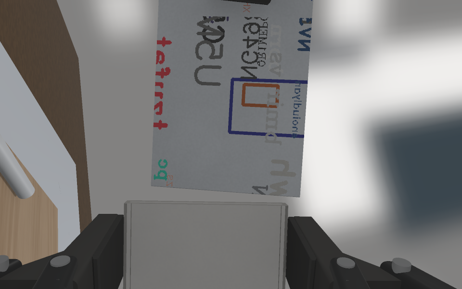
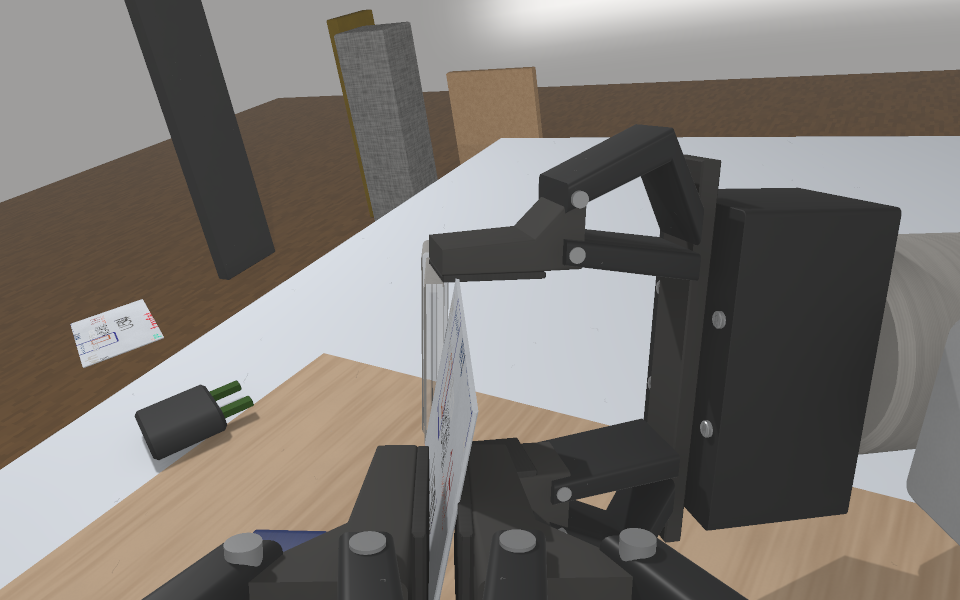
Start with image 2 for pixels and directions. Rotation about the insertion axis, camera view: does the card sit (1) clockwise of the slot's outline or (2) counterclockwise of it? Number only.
1

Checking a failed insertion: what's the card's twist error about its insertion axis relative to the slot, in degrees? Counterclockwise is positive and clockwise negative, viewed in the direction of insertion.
-10°

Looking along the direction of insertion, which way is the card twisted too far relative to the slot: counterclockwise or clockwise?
clockwise

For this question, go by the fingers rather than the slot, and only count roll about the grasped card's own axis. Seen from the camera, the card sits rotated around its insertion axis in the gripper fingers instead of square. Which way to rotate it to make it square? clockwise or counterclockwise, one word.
counterclockwise

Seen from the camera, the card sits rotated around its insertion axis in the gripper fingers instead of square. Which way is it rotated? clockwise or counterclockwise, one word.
clockwise

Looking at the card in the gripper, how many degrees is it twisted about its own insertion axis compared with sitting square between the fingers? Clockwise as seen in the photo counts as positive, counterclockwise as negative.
10°

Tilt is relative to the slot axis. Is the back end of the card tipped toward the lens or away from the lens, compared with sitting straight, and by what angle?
Toward the lens, 2°

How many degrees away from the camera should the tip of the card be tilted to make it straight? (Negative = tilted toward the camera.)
-2°

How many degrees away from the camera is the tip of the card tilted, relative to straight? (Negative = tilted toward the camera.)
2°

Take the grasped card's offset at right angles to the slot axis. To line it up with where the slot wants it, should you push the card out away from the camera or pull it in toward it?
Push out

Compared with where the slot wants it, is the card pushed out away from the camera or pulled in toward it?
Pulled in

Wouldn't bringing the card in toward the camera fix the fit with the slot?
No

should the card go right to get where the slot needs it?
no

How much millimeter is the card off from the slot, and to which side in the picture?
1.3 mm to the right

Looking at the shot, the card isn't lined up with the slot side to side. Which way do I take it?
Left
